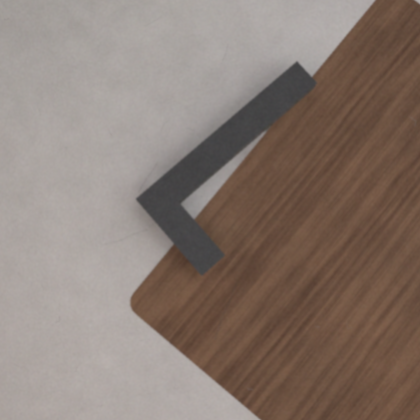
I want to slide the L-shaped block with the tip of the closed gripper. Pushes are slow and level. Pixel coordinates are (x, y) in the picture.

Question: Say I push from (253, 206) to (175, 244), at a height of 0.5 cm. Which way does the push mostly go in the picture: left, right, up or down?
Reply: left

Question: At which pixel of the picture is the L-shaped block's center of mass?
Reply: (218, 165)

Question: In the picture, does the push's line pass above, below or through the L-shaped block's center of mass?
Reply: Below it

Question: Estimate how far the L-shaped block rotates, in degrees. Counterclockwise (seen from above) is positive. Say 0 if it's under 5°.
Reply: -12
